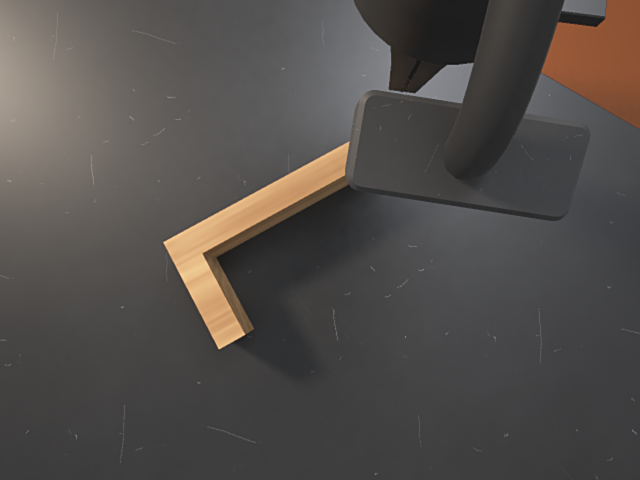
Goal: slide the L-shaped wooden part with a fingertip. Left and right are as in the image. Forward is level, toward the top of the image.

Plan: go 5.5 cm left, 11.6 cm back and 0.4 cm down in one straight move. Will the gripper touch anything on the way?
No
